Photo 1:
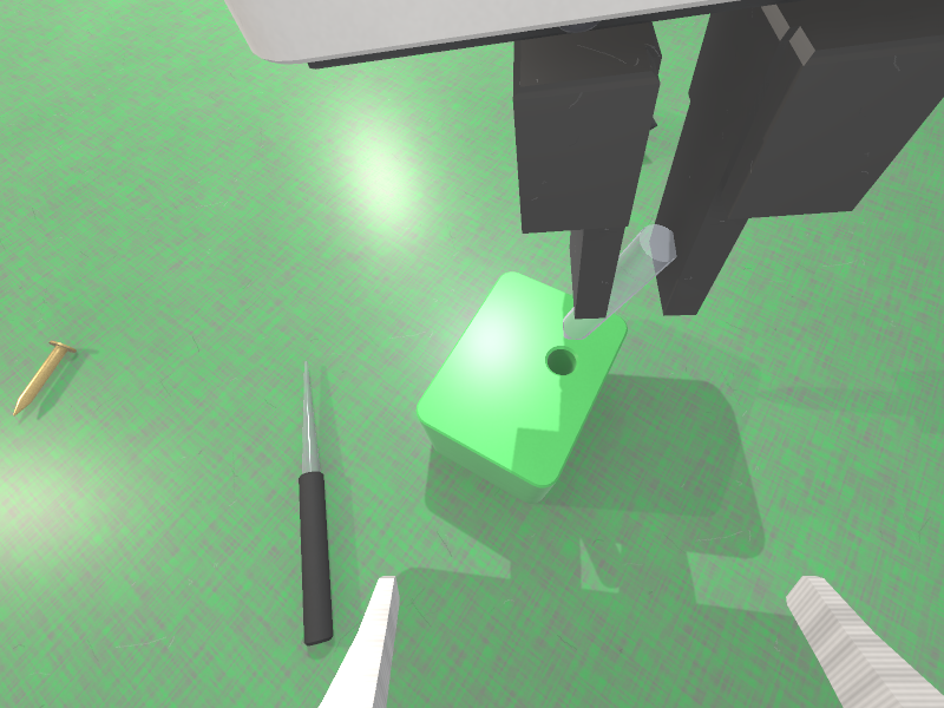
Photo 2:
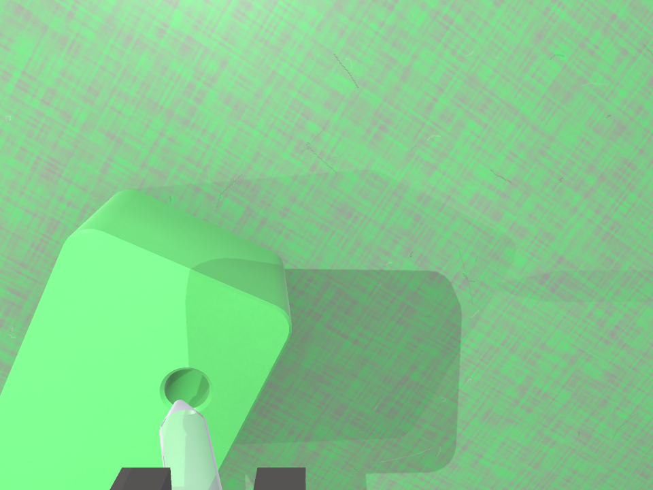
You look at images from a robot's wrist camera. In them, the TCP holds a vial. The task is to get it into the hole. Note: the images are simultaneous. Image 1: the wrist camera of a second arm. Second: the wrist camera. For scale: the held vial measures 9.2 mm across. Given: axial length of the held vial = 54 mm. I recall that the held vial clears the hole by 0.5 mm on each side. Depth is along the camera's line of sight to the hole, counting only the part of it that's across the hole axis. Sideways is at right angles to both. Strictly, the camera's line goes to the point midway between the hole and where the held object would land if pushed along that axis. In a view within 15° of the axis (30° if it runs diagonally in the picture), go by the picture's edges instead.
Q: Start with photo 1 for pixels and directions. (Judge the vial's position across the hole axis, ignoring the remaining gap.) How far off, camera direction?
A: 4 mm too far from the camera.

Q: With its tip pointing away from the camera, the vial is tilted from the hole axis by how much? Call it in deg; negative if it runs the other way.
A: +2
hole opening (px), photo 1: (562, 360)
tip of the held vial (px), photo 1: (566, 335)
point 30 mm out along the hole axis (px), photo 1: (577, 317)
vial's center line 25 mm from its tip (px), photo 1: (600, 302)
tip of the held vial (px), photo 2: (179, 404)
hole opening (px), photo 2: (186, 391)
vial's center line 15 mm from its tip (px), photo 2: (187, 452)
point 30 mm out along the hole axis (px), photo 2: (168, 475)
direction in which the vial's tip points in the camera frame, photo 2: [-0.31, -0.37, 0.88]
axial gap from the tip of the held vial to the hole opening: 12 mm
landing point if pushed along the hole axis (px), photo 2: (185, 376)
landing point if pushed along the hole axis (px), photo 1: (561, 351)

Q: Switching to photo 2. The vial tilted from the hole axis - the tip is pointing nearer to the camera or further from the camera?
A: nearer

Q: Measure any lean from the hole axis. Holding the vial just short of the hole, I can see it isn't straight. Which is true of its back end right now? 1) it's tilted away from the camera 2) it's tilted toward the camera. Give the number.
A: 1

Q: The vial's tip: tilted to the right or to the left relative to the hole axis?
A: left
